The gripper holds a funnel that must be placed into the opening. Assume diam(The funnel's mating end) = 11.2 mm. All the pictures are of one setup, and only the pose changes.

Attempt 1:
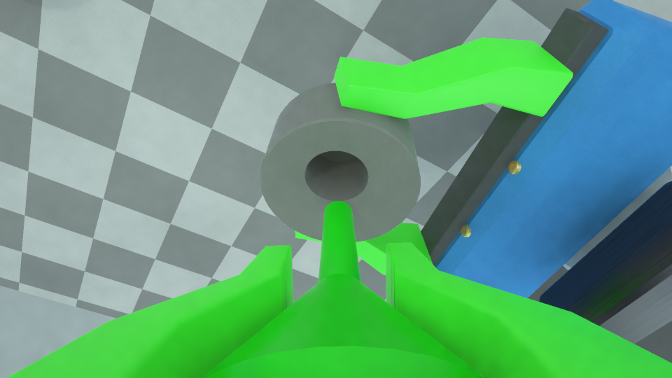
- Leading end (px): (338, 212)
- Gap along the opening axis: 4.6 mm

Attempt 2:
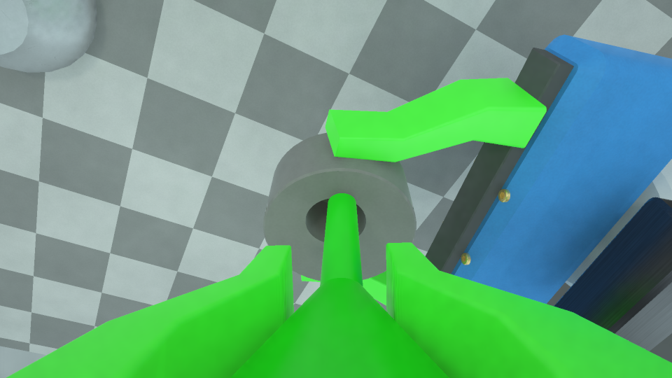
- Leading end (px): (342, 203)
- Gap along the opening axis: 0.6 mm

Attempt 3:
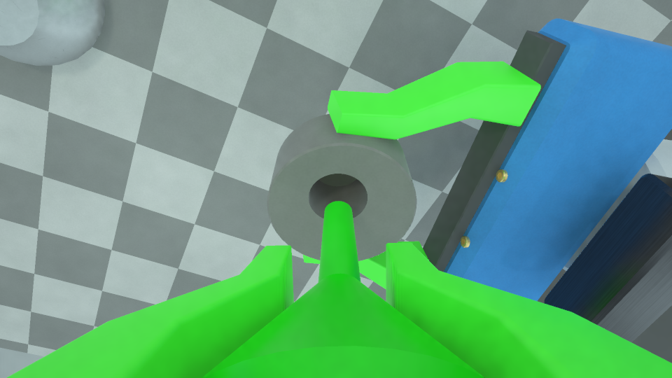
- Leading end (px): (338, 212)
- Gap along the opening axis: 7.5 mm

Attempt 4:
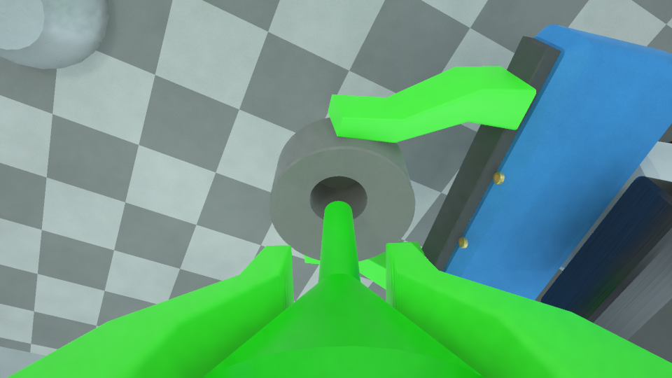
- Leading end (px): (338, 212)
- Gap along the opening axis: 9.7 mm

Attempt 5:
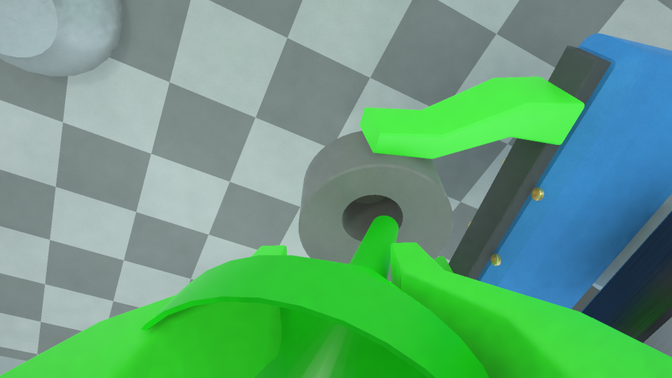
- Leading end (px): (384, 227)
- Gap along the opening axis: 1.7 mm

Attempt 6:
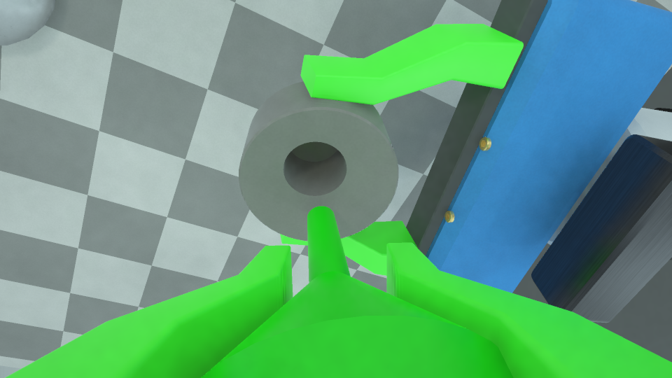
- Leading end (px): (320, 217)
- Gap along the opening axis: 5.9 mm

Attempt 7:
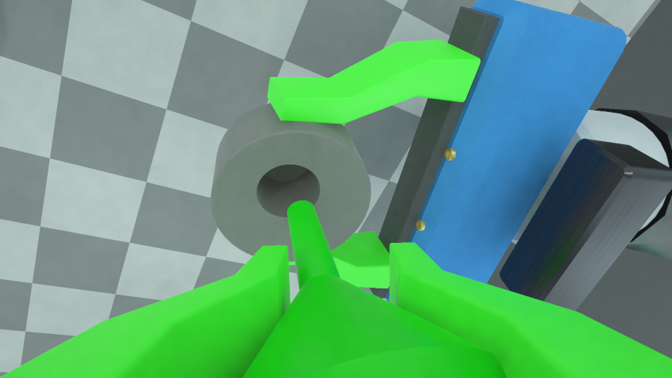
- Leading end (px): (301, 211)
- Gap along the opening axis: 2.9 mm
